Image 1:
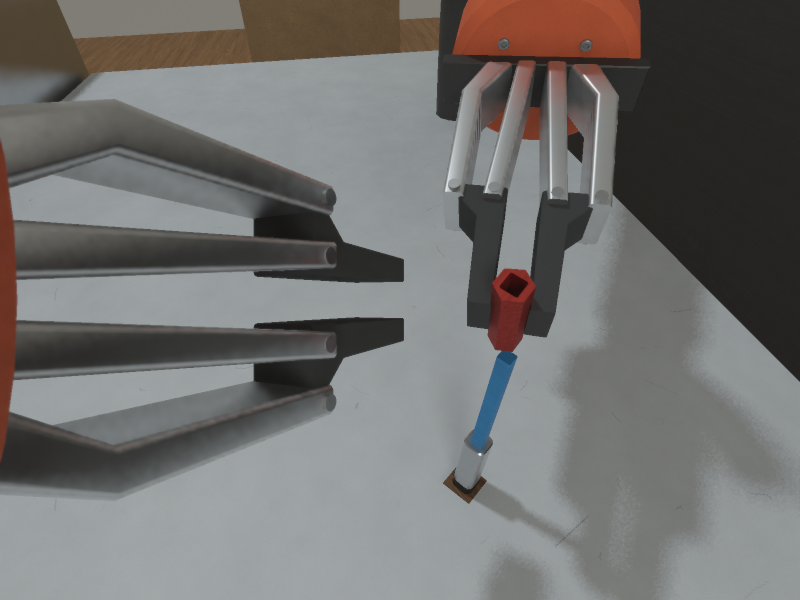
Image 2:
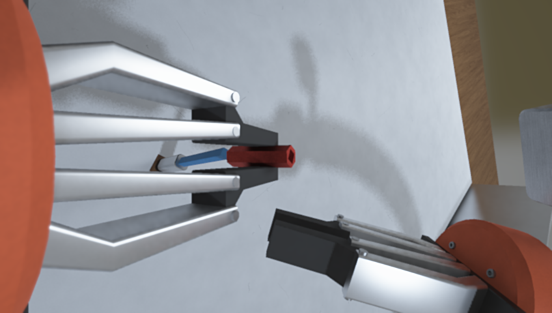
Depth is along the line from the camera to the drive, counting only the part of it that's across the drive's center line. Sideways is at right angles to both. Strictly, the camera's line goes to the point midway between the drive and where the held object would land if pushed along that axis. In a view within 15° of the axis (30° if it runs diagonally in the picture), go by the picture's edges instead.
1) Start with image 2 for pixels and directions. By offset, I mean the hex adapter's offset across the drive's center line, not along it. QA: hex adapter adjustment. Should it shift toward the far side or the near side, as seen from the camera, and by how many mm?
Far side, 1.8 mm
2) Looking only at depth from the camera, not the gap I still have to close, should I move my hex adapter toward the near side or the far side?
Toward the far side.
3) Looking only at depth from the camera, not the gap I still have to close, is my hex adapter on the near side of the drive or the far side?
It's on the near side.
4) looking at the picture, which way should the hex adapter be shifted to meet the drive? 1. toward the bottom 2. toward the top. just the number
2
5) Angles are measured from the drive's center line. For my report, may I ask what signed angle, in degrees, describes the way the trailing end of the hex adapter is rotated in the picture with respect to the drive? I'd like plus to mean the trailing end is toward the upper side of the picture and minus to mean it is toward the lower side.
-8°
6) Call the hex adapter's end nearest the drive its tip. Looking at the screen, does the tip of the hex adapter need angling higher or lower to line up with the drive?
Lower
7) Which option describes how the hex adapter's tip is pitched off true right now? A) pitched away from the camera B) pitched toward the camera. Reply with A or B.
B
